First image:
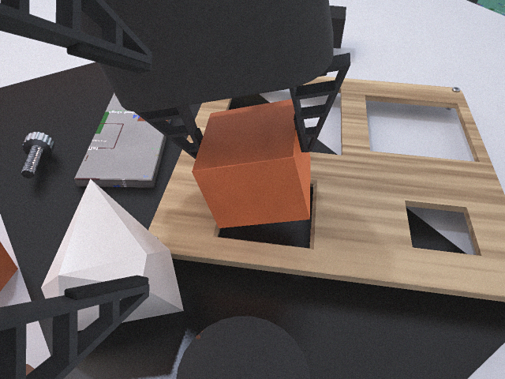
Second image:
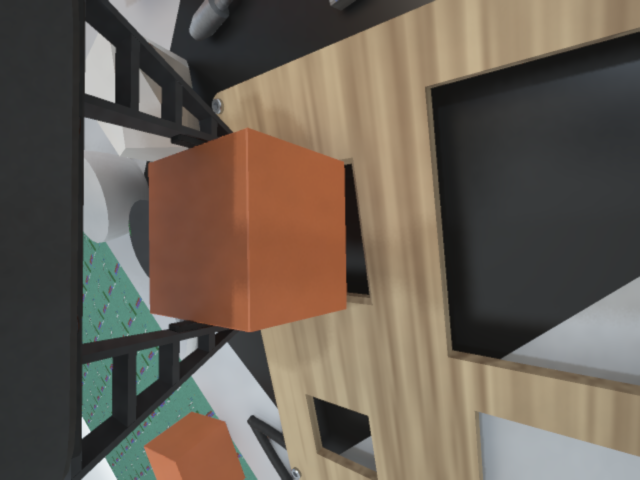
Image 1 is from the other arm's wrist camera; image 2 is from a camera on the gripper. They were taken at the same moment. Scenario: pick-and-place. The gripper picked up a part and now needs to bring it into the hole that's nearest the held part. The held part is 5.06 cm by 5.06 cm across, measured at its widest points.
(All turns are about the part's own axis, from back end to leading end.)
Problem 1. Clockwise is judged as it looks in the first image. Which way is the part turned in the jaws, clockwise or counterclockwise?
counterclockwise

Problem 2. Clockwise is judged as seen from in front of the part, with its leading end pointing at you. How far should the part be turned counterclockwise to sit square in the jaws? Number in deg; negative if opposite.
+2
